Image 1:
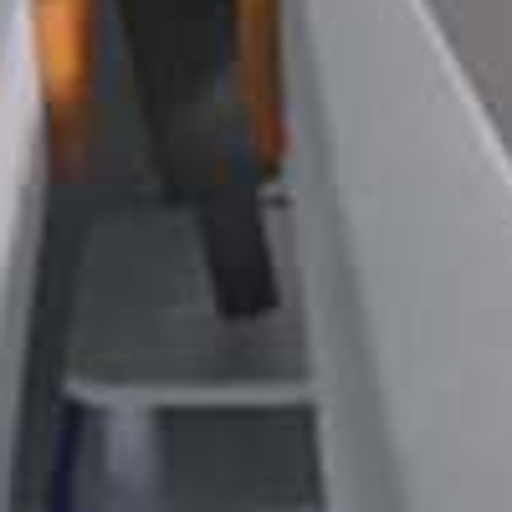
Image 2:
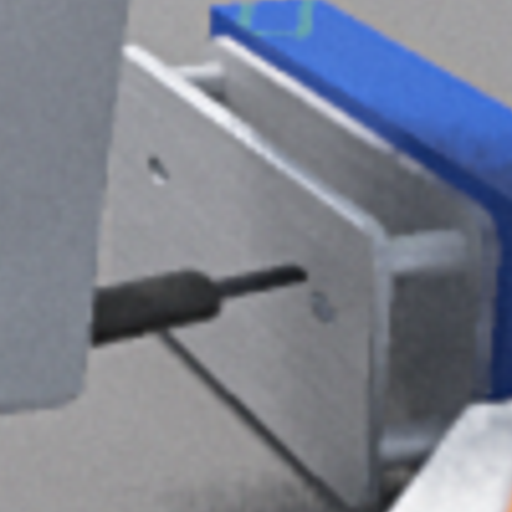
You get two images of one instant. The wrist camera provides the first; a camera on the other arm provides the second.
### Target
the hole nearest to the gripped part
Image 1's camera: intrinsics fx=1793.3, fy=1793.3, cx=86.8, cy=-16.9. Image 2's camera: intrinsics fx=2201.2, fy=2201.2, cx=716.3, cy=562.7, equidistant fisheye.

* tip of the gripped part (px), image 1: (250, 311)
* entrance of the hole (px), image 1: (194, 310)
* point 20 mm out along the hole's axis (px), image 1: (180, 109)
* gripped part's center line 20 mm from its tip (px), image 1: (206, 110)
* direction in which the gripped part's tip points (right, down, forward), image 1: [0.22, 0.92, 0.31]
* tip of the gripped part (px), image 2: (295, 273)
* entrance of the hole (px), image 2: (323, 308)
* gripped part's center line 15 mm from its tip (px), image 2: (177, 299)
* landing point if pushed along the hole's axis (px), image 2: (303, 272)
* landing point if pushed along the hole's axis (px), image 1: (251, 321)
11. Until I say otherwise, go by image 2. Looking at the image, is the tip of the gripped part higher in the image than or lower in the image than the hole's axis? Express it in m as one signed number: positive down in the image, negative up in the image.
-0.004
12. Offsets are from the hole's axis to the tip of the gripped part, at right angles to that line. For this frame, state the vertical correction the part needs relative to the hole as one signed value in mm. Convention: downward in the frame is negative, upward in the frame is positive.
-4 mm
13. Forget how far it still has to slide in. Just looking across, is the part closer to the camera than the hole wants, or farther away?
farther away
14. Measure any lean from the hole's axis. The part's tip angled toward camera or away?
away
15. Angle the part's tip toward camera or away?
toward
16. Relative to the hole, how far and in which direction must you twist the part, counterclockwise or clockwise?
Twist it 14° clockwise.
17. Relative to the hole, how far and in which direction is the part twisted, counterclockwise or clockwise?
It's twisted 14° counterclockwise.
